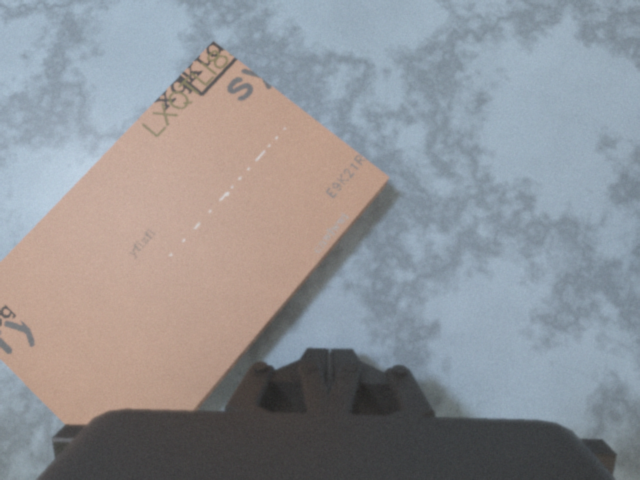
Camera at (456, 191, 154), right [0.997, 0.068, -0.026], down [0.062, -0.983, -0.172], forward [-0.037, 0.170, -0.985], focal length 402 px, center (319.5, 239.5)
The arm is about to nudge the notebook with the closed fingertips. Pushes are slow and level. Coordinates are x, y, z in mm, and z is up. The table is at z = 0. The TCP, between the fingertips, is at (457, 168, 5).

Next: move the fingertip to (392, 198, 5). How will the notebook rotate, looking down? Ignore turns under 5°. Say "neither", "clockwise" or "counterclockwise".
clockwise

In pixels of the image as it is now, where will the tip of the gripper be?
(159, 279)

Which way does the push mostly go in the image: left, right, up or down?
left

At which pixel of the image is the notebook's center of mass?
(180, 245)
